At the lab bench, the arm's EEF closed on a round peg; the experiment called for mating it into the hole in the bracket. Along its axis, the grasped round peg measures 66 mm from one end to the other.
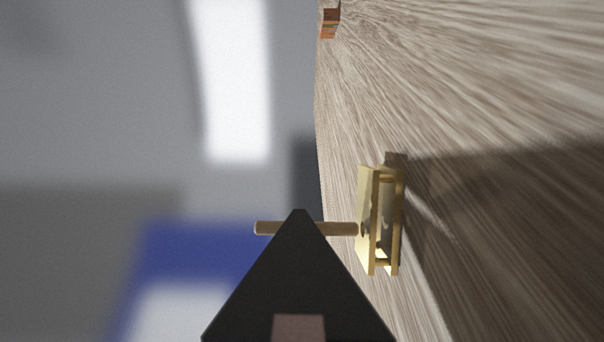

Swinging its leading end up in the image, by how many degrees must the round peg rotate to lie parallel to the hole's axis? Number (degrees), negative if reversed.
0
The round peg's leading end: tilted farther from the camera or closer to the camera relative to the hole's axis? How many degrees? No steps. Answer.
0°
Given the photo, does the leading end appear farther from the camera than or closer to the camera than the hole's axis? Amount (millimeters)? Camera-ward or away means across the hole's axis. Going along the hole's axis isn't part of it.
Can't tell exactly from this view: somewhere between 2.0 mm closer and 8.0 mm farther. I'd look again from closer, or from another side.
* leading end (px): (357, 229)
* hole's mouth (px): (362, 229)
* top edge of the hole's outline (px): (361, 221)
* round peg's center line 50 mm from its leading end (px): (279, 228)
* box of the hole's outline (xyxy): [360, 221, 364, 237]
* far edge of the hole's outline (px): (360, 229)
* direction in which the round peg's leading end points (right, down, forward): [1.00, 0.01, -0.01]
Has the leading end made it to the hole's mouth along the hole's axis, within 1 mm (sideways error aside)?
no
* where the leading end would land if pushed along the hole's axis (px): (362, 229)
